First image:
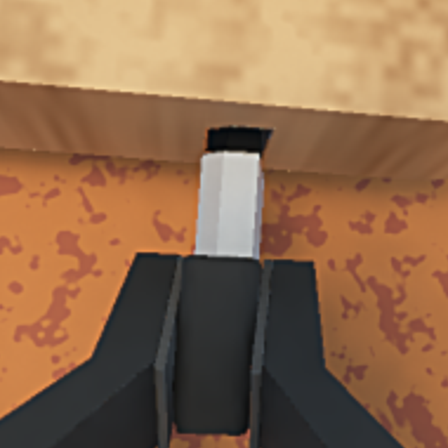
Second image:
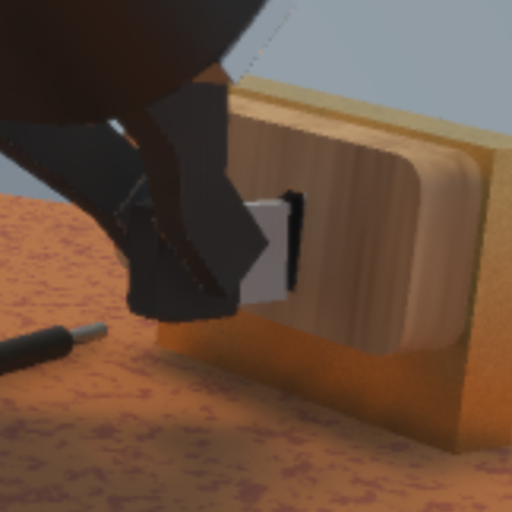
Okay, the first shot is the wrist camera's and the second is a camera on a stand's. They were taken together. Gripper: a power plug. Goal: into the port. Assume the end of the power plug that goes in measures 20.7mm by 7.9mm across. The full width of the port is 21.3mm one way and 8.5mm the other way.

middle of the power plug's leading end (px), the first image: [234, 165]
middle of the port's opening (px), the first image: [236, 142]
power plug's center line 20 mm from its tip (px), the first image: [224, 303]
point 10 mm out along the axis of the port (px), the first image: [231, 211]
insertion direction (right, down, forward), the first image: [0.04, -0.98, 0.17]
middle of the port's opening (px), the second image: [285, 239]
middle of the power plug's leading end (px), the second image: [274, 249]
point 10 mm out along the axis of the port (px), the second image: [252, 242]
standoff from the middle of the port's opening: 3 mm
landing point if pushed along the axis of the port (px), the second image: [285, 248]
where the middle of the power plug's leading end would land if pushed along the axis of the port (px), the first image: [235, 145]
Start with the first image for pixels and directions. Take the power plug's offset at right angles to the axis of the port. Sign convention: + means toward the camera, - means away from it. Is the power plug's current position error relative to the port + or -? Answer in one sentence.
The error is -.
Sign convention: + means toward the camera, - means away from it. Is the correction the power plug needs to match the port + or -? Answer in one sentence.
The correction is +.
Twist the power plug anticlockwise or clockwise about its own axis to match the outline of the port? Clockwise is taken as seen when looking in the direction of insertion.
clockwise
